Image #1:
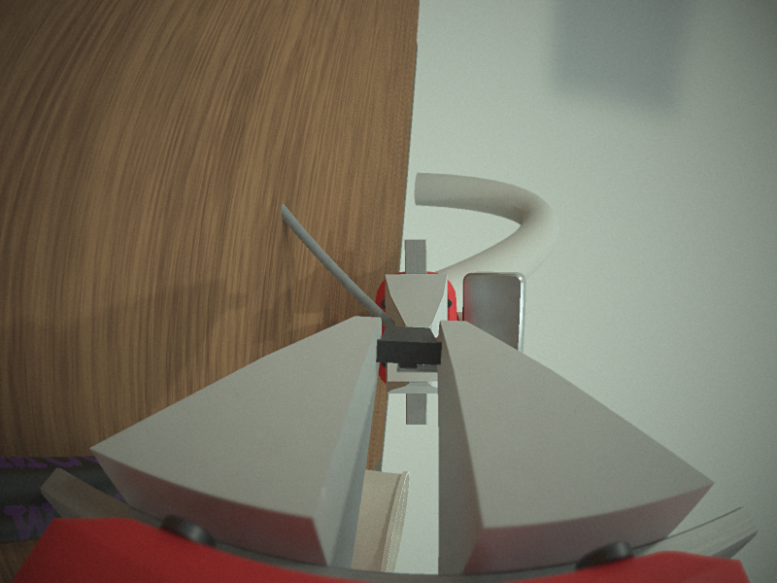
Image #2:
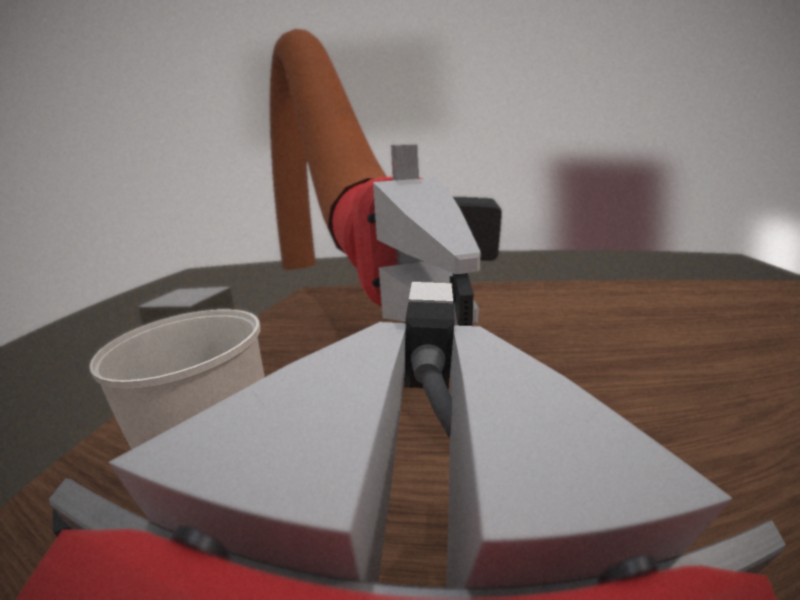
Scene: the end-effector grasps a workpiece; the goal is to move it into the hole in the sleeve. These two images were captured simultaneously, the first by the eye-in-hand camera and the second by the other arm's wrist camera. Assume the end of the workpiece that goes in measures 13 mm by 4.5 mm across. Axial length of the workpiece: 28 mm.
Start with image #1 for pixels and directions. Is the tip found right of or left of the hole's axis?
Left
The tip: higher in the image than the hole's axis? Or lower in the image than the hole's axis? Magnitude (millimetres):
Higher, 11.2 mm
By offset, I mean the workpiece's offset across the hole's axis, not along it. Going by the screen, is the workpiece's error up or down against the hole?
The error is up on the screen.
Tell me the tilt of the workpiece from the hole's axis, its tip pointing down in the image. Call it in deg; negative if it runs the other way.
-2
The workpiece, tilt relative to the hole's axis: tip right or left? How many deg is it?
Left, 1°
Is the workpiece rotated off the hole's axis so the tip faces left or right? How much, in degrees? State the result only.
Left, 1°
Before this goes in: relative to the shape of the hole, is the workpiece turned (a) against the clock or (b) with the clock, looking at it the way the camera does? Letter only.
b
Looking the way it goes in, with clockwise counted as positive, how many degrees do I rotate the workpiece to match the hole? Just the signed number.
-3
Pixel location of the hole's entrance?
(417, 365)
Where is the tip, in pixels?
(407, 334)
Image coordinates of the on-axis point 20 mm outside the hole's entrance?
(418, 380)
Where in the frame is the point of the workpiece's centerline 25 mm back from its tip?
(408, 350)
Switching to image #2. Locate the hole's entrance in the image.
(430, 314)
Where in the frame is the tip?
(466, 313)
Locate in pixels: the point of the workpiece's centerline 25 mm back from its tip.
(459, 283)
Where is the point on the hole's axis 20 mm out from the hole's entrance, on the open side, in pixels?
(431, 288)
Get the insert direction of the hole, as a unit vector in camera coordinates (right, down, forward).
[-0.10, 0.40, -0.91]
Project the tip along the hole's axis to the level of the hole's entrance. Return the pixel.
(467, 324)
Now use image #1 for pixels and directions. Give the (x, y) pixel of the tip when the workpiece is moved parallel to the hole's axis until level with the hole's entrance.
(408, 331)
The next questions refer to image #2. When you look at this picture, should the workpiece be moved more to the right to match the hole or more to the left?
left
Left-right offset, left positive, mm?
-10.8 mm
